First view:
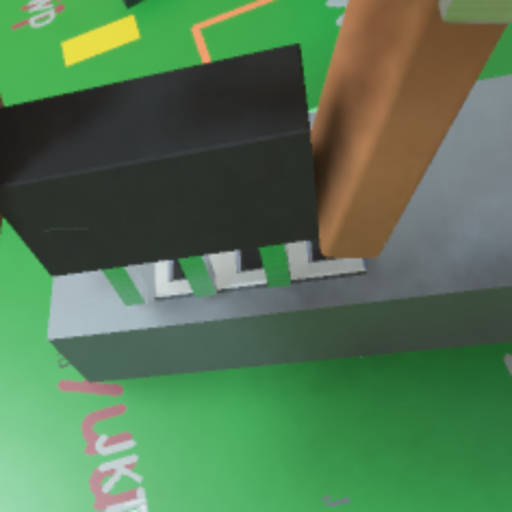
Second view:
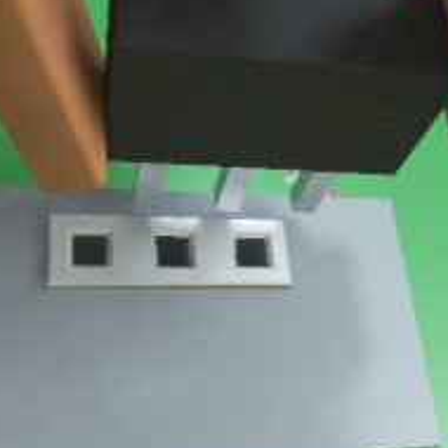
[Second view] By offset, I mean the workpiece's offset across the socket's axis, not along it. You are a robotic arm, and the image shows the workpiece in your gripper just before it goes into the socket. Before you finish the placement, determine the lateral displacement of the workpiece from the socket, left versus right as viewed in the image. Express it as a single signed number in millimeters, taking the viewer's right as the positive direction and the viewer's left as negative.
+5.2 mm
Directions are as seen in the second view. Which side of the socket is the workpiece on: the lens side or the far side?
the far side
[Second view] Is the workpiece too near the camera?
No
